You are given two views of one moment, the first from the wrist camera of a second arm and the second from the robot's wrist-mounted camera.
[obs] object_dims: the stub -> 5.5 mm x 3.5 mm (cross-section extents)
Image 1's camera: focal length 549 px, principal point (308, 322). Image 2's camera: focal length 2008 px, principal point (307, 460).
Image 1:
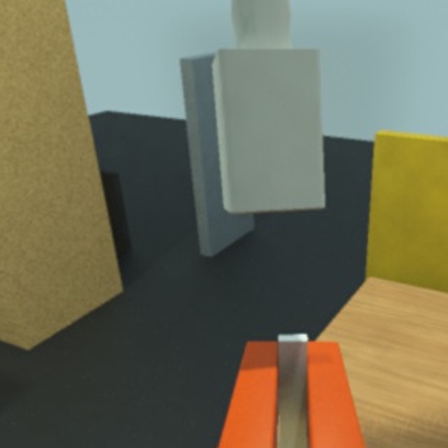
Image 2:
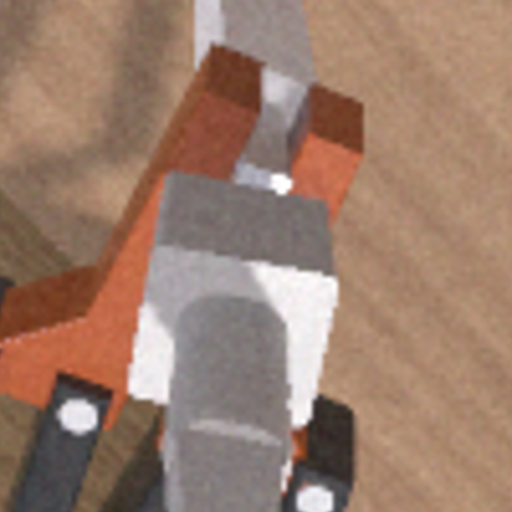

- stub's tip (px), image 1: (292, 337)
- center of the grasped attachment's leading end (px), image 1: (272, 209)
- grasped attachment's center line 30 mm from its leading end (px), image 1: (261, 23)
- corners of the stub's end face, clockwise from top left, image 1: (278, 335), (306, 334), (307, 340), (278, 341)
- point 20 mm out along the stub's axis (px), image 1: (292, 234)
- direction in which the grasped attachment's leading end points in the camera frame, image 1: [0.04, 0.96, 0.27]
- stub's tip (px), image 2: (262, 185)
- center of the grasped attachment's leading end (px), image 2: (235, 253)
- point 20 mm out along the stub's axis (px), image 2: (268, 250)
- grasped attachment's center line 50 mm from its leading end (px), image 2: (227, 449)
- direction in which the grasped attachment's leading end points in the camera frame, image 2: [-0.02, -0.39, 0.92]
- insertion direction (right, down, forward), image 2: [-0.05, -0.45, 0.89]
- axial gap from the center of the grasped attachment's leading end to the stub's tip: 24 mm
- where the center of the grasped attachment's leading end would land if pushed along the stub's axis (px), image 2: (231, 173)
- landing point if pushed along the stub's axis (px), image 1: (273, 337)

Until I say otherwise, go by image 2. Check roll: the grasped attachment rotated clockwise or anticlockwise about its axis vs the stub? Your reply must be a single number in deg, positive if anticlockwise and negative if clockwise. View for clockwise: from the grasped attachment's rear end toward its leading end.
10

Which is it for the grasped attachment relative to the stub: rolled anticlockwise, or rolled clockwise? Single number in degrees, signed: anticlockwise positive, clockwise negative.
10

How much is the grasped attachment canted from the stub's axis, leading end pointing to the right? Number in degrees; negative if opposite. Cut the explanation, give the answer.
1

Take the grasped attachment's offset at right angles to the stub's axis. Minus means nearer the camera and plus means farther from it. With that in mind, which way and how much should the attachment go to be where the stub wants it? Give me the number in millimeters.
+2 mm

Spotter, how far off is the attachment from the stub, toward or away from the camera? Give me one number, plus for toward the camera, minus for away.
+2 mm

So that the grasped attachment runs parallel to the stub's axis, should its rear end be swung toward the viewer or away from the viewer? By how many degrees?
away, 4 degrees
